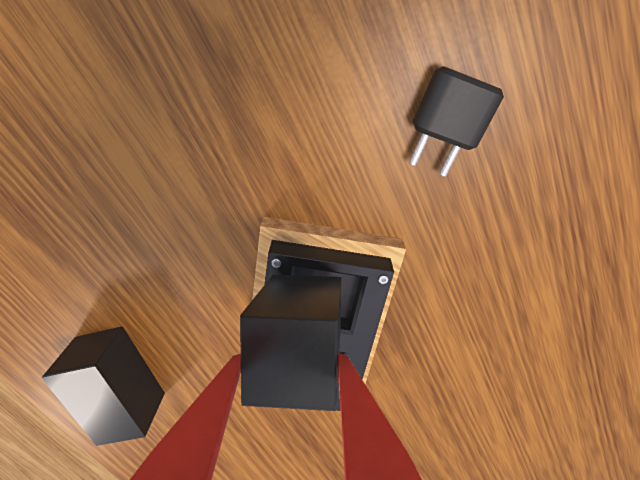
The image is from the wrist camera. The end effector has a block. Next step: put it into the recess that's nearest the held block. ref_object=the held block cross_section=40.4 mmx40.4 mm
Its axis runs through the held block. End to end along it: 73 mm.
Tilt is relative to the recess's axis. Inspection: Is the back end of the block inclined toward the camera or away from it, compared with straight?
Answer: The back end is inclined 18.5° toward the camera.

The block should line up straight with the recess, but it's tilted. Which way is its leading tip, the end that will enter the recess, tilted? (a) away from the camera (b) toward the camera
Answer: a

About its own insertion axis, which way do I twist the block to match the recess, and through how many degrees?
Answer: Clockwise, through 9.5 degrees.

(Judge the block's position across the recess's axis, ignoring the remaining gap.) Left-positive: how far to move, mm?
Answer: -10 mm

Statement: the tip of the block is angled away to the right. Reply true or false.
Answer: true
